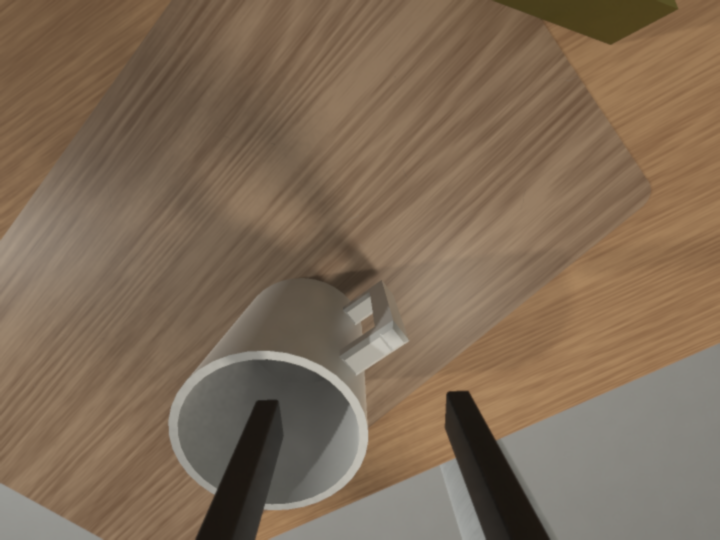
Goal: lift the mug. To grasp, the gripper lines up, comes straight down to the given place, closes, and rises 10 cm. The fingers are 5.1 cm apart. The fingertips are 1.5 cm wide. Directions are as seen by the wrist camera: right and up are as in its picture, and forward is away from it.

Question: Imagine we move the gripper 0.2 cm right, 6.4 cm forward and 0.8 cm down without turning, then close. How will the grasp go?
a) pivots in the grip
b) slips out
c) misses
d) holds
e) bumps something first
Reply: d

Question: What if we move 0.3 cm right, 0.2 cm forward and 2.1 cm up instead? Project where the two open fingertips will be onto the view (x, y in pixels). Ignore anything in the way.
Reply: (294, 348) and (453, 340)

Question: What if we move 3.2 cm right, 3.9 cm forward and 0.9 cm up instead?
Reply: (376, 354) and (491, 348)

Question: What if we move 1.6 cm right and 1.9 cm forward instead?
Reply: (337, 392) and (472, 385)

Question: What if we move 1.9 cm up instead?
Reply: (282, 354) and (444, 347)

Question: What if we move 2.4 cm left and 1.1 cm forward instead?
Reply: (221, 402) and (368, 395)

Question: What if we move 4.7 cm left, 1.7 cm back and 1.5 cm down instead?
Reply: (80, 507) and (279, 497)

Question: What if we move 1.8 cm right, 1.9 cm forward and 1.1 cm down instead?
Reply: (344, 422) and (479, 415)
